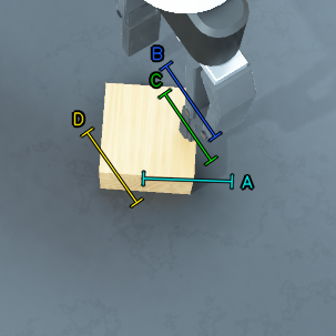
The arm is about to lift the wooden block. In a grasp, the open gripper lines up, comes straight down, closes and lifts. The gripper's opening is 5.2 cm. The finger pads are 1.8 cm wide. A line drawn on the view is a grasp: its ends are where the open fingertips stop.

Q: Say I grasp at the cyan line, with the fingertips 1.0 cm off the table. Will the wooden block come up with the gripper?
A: No.
